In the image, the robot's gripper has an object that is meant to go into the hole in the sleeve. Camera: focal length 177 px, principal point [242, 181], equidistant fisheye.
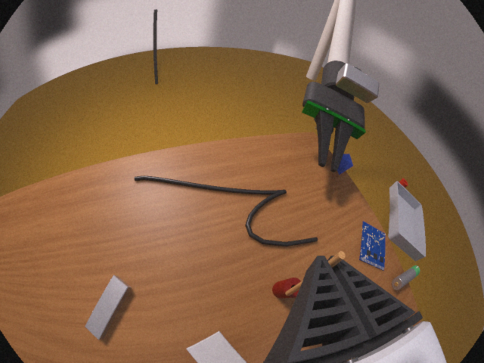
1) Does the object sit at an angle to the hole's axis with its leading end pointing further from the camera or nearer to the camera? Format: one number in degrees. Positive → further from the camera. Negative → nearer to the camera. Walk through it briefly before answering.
Leading end at [288, 293]
50 mm back along its center line: [322, 270]
If it were straight, that would be at [325, 287]
The difference has a component of 0.1 px nearer to the camera
At about 1.5 px/mm, that's 0.1 / 1.5 = 0.1 mm
Its back end leans asin(0.1 / 50) = 0° that way
Answer: 0
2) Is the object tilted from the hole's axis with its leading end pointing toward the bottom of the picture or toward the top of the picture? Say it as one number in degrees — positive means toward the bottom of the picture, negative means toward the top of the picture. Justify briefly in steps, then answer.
Leading end at [288, 293]
50 mm back along its center line: [322, 270]
If it were straight, that would be at [325, 287]
The difference has a component of 17.8 px toward the top of the picture
At about 1.76 px/mm, that's 17.8 / 1.76 = 10.1 mm
Its back end leans asin(10.1 / 50) = 12° that way, so its leading end points toward the bottom of the picture
Answer: +12
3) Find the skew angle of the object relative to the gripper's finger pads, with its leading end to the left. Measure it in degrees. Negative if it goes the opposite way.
-2
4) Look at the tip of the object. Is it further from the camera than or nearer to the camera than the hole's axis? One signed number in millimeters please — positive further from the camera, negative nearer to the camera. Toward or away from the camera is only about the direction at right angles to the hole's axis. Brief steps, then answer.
Leading end at [288, 293], hole at [293, 287]
Gap along the axis ≈ 0.6 mm
Pushed straight in, it lands at [287, 293]
Its miss has a component of 6.6 px nearer to the camera
Scale that way ≈ 1.17 px/mm
Offset = 6.6 / 1.17 = 5.6 mm
Answer: -5.6
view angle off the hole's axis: 26°
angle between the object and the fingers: 76°
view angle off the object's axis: 26°
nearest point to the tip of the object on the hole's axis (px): [294, 287]
